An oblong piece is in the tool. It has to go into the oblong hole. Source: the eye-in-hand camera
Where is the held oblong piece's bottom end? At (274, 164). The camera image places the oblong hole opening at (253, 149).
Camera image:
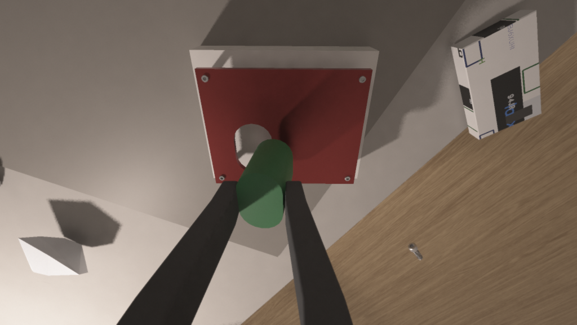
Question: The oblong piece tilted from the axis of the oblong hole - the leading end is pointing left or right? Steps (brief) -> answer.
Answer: Leading end at (274, 164)
30 mm back along its center line: (264, 191)
If it were straight, that would be at (271, 191)
The difference has a component of 7.1 px left
At about 1.73 px/mm, that's 7.1 / 1.73 = 4.1 mm
Its tail end leans asin(4.1 / 30) = 8° that way, so its leading end points right
So: right
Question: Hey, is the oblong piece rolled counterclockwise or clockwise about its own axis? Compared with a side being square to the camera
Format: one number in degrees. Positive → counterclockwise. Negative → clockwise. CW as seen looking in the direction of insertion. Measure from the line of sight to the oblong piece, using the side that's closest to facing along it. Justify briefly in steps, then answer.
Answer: Across its leading end, its midline runs from (256, 163) to (293, 165)
Square to the camera, that would run from (256, 157) to (291, 171)
So it's rolled about 20° counterclockwise
So: 20
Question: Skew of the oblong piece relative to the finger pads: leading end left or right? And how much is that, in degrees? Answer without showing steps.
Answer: right, 8°
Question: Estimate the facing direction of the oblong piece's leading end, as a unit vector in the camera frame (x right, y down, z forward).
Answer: [0.14, -0.51, 0.85]
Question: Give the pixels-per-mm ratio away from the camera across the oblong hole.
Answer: 1.2
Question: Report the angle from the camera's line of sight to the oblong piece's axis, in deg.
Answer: 33°
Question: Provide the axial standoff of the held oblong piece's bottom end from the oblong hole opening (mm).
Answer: 12.4 mm
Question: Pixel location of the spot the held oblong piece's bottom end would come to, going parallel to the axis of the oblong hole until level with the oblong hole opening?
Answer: (275, 155)
